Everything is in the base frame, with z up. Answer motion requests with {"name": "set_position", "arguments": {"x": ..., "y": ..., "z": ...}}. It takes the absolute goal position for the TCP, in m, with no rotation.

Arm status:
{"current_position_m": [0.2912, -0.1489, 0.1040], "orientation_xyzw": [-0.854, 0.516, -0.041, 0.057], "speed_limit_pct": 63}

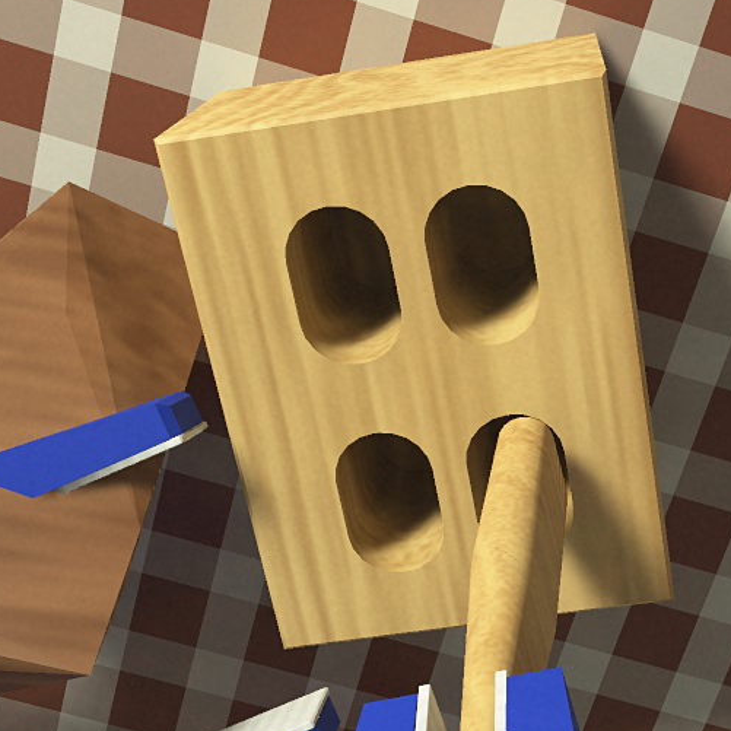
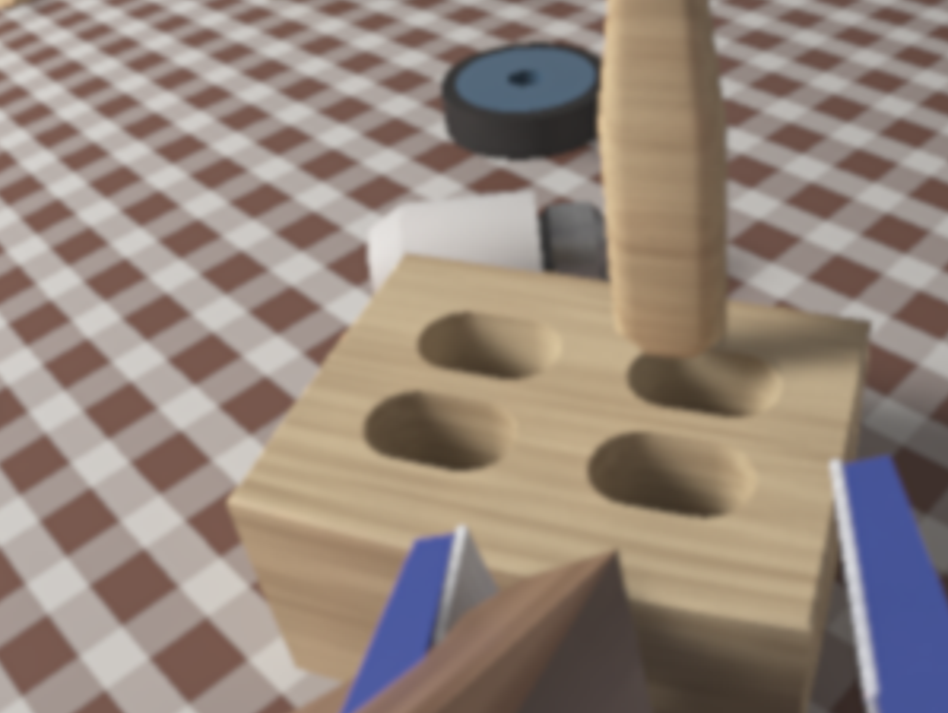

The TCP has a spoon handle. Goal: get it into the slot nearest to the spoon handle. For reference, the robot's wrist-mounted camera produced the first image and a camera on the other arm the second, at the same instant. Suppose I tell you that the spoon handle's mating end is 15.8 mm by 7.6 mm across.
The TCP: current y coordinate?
-0.1489
